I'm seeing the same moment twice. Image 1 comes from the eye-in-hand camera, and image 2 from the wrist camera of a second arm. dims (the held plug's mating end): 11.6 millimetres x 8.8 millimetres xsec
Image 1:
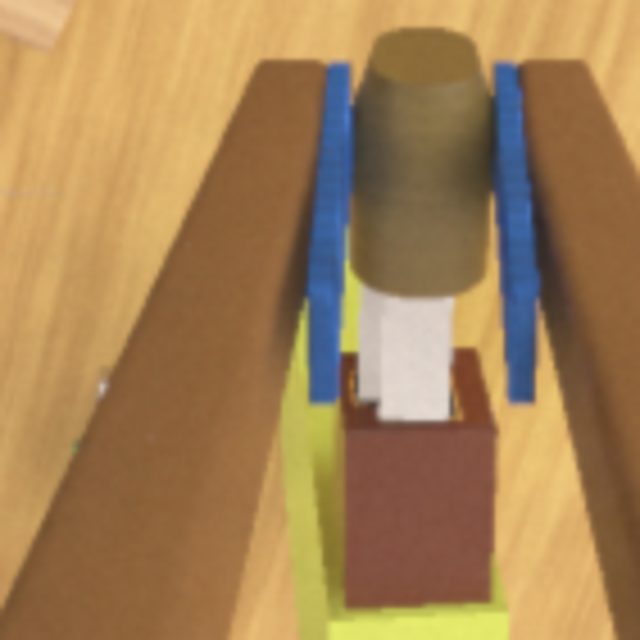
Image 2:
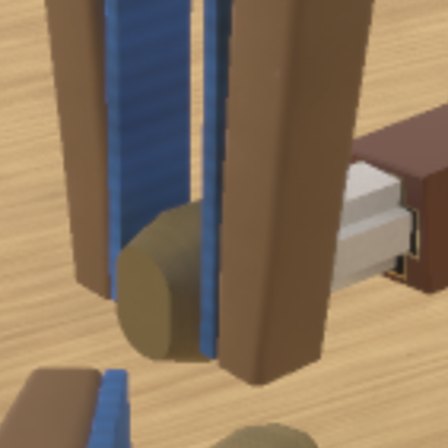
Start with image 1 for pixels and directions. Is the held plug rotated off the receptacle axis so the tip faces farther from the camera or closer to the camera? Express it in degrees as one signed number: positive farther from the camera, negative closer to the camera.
1

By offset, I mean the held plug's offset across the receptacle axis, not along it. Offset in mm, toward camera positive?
1 mm

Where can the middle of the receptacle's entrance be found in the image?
[413, 386]

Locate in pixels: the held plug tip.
[414, 389]

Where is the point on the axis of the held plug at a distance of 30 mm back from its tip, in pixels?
[423, 113]

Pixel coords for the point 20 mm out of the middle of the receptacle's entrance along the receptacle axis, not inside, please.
[416, 205]

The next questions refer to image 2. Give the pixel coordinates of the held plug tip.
[380, 214]

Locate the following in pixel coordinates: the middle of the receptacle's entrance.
[382, 221]

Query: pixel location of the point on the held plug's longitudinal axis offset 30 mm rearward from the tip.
[184, 288]

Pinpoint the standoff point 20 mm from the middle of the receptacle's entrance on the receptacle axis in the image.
[256, 273]

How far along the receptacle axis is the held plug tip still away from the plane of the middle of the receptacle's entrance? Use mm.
0 mm

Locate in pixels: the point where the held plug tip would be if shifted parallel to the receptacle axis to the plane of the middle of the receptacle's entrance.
[381, 213]

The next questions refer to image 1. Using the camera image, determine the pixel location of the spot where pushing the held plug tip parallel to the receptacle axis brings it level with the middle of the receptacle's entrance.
[414, 391]
